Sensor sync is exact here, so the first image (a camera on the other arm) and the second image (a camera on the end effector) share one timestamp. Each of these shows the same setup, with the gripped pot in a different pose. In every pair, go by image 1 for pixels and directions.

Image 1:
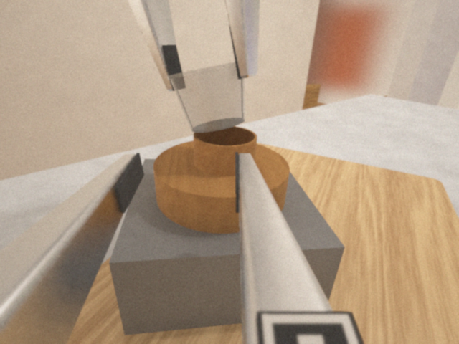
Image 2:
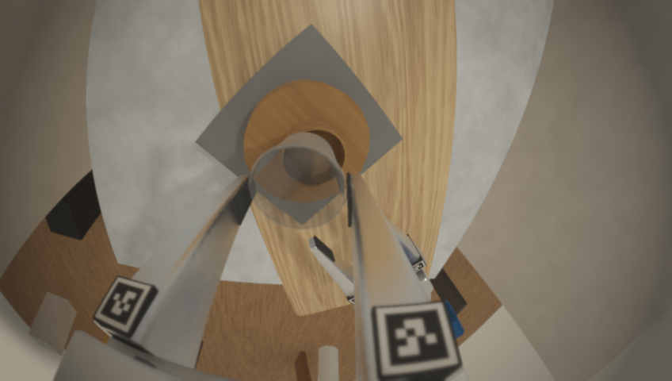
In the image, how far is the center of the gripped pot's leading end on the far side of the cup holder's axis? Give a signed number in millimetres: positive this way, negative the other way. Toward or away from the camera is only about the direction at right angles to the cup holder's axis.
5.6

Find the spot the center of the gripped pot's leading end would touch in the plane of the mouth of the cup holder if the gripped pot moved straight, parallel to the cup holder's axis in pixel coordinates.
(217, 131)

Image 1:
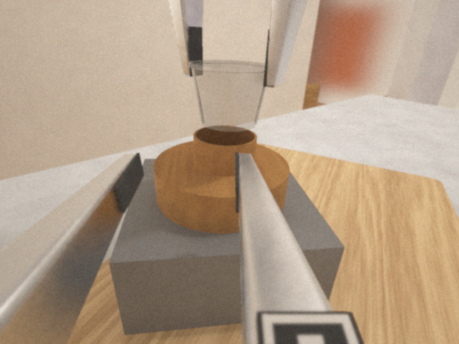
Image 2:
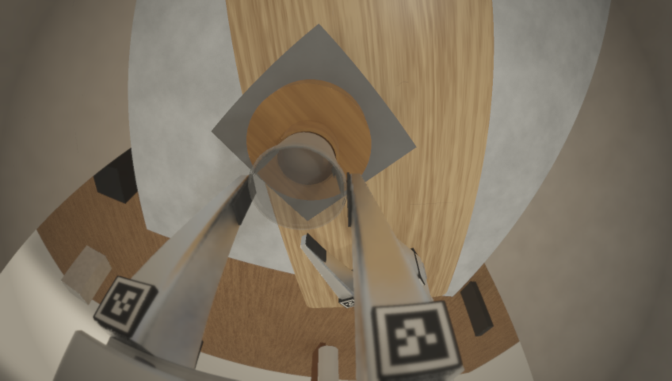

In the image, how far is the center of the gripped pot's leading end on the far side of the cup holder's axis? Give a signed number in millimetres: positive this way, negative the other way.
2.5

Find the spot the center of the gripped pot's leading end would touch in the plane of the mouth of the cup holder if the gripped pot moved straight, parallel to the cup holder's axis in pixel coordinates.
(228, 133)

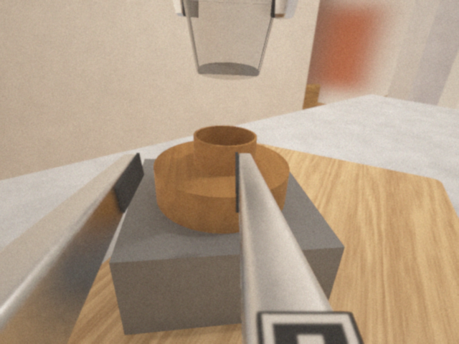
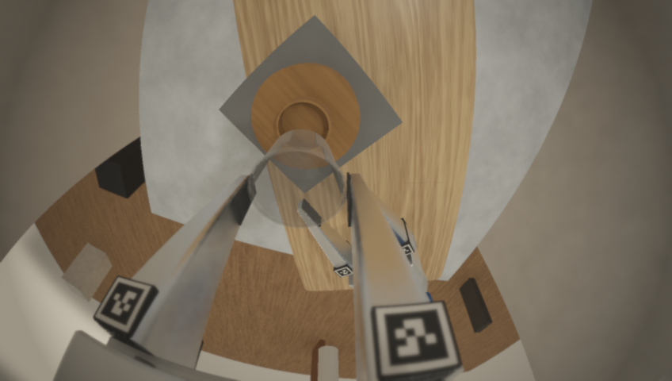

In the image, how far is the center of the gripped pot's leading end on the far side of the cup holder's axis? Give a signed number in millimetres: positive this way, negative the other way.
-6.8

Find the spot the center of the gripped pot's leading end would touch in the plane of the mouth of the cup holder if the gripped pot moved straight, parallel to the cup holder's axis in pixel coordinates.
(225, 138)

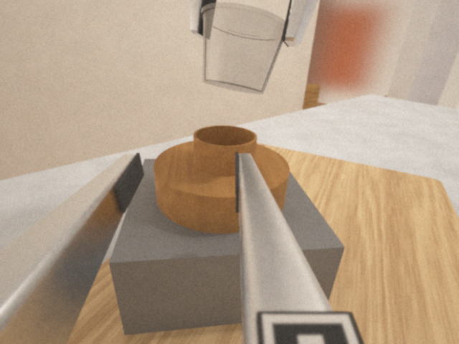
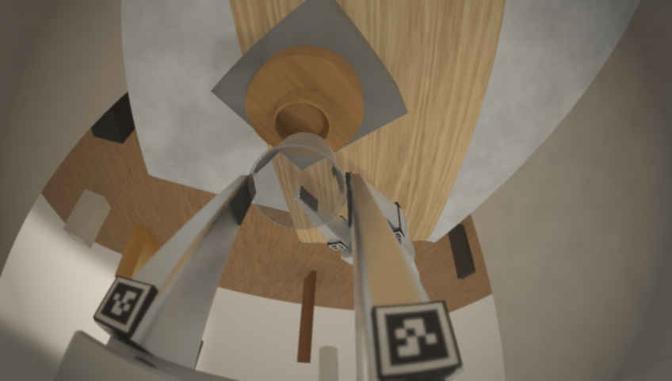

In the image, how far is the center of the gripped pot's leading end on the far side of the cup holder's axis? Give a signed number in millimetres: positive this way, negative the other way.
-6.0

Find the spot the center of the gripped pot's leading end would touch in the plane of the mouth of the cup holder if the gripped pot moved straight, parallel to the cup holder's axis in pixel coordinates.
(230, 138)

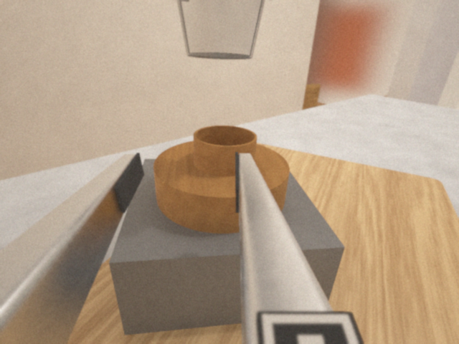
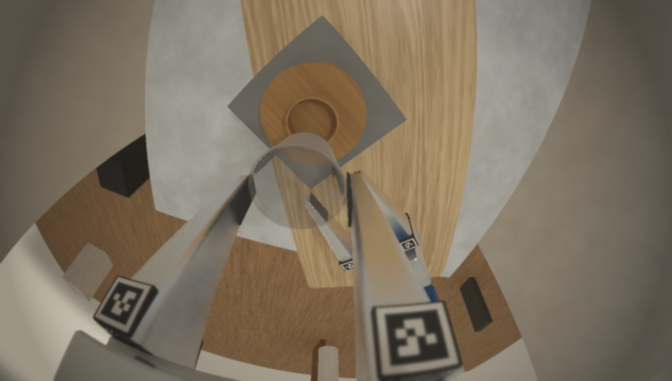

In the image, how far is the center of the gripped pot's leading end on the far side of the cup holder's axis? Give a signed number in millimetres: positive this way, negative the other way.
-7.6

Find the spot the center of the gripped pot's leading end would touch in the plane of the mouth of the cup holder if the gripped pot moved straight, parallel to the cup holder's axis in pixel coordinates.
(217, 138)

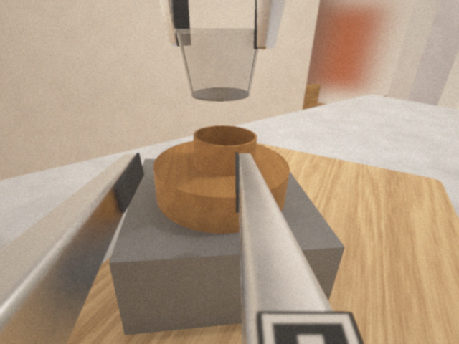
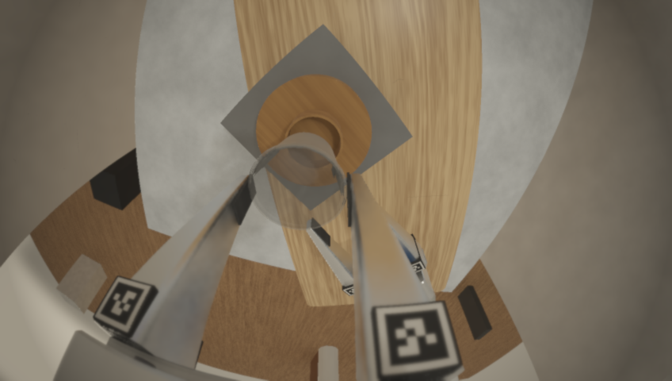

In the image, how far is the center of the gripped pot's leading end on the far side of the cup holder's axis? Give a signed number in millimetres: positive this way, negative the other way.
0.4

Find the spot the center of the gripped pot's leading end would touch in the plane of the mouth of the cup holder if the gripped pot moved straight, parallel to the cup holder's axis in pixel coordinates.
(219, 134)
